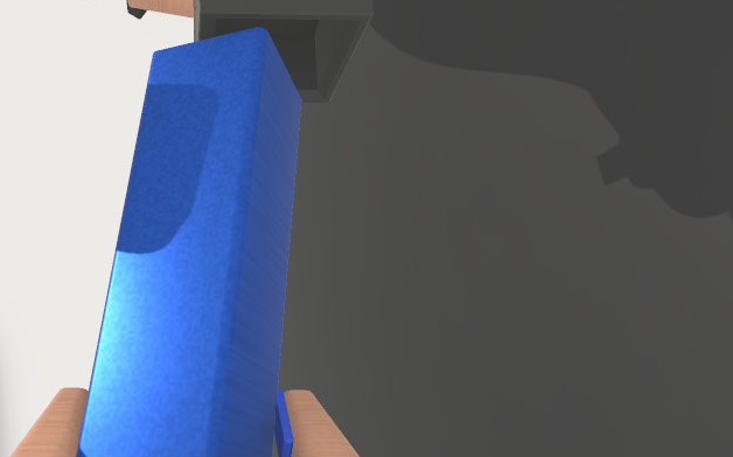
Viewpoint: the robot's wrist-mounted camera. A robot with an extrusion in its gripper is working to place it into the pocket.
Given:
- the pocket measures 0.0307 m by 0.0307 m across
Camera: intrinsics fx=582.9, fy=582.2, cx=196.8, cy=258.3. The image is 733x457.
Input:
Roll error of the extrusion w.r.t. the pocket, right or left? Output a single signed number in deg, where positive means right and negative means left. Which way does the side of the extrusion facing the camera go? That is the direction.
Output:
-29

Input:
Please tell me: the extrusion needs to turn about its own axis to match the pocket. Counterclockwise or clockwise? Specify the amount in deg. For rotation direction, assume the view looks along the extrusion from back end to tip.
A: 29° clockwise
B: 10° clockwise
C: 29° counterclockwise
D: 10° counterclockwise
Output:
A

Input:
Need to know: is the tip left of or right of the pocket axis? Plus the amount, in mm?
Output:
11.2 mm left

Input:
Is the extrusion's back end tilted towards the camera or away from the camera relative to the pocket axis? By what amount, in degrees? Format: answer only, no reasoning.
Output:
6° towards

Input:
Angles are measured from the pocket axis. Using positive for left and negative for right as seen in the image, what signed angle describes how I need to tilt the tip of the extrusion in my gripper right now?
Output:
7°

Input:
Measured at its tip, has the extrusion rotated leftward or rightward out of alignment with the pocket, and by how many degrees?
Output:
Rightward, 7°

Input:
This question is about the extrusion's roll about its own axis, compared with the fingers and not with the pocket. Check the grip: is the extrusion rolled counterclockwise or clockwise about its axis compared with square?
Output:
counterclockwise
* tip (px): (229, 79)
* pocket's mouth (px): (273, 63)
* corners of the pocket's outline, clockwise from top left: (216, 24), (350, 26), (318, 96), (209, 95)
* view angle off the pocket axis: 57°
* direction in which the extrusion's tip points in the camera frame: [0.13, -0.93, 0.34]
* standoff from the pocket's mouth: 3.4 mm
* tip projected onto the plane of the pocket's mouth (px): (229, 67)
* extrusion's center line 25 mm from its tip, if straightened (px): (231, 170)
